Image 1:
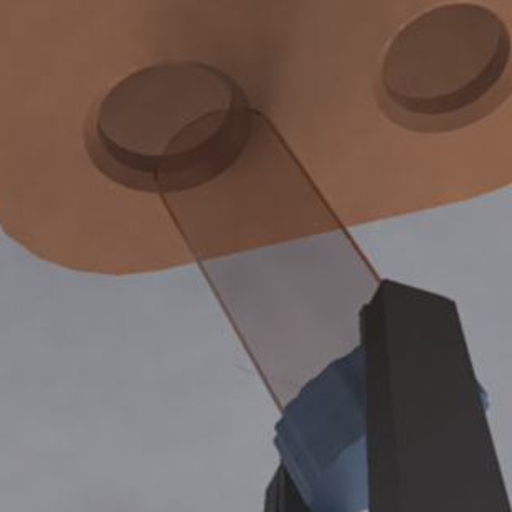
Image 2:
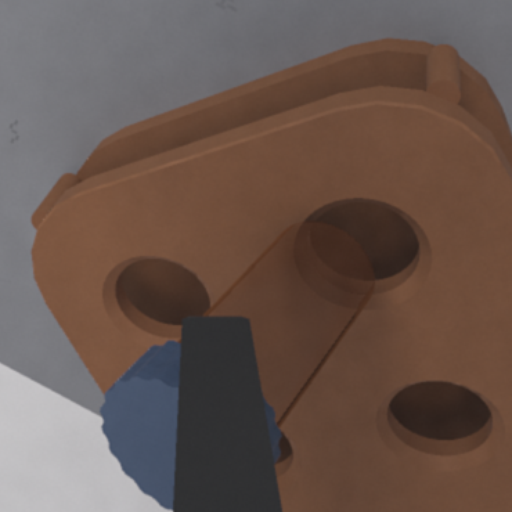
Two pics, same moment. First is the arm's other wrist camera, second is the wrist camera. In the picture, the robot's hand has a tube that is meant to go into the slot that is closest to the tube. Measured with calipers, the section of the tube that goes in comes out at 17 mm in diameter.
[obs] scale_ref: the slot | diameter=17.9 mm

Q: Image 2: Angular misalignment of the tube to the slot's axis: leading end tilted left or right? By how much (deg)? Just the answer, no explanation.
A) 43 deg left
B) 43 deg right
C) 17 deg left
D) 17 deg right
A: D
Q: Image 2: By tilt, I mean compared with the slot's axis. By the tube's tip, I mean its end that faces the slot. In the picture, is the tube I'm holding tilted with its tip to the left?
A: No
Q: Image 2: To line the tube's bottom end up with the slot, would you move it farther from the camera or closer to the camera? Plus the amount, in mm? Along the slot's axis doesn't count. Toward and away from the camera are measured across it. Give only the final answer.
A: Closer, 0.3 mm
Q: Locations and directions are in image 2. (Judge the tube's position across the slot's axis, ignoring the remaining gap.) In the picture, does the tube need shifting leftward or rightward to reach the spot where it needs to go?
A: It needs shifting rightward.
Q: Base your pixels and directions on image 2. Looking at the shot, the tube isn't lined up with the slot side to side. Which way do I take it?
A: Right
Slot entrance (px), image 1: (169, 129)
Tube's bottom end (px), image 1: (213, 154)
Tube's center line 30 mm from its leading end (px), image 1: (328, 337)
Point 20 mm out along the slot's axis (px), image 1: (191, 238)
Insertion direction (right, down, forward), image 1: [-0.22, -0.62, 0.76]
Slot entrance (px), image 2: (361, 256)
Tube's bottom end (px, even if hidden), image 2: (325, 266)
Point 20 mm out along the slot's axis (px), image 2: (349, 337)
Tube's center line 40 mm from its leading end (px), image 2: (194, 424)
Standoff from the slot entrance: 4.0 mm
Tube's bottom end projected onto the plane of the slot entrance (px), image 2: (327, 251)
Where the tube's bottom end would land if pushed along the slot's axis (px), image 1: (208, 135)
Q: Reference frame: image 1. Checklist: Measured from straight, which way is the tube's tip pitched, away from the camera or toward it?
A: The tip is pitched 9° toward the camera.
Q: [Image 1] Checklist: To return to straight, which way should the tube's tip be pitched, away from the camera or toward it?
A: The tip should be pitched 9° away from the camera.
